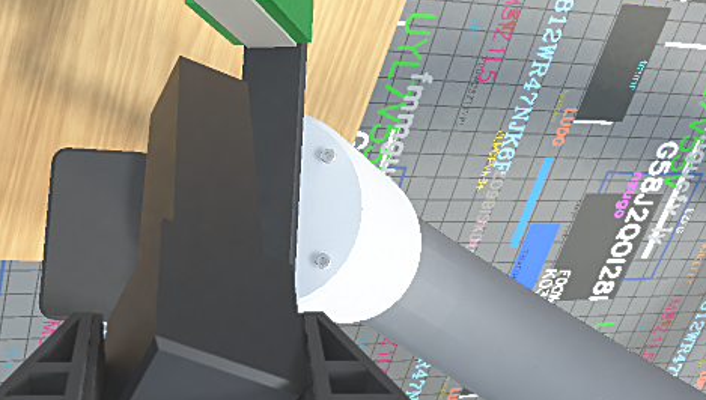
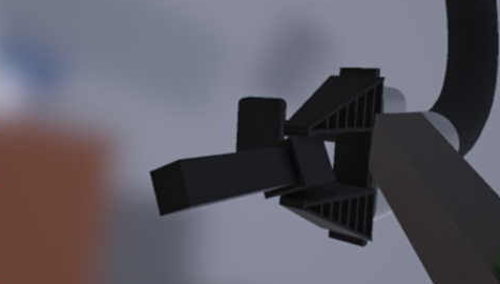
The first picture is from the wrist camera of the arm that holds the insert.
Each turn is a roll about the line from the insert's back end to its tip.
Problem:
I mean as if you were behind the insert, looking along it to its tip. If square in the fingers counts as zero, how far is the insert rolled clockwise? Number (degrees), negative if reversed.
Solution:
+24

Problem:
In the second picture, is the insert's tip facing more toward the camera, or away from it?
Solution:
Toward
